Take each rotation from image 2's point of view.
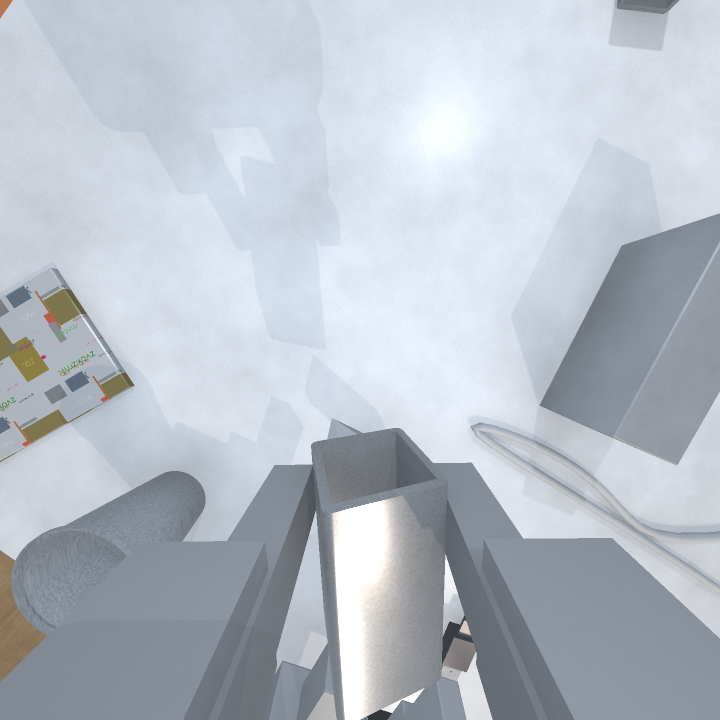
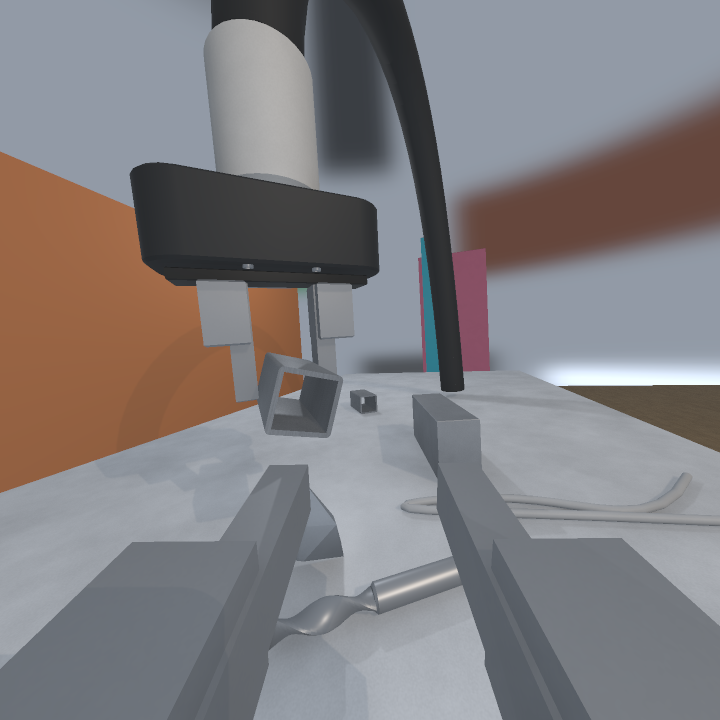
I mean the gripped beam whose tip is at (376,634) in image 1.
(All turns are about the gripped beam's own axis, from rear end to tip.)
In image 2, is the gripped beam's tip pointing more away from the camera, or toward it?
toward
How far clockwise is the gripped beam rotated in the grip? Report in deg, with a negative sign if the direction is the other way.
+17.2
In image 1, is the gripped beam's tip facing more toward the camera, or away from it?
away
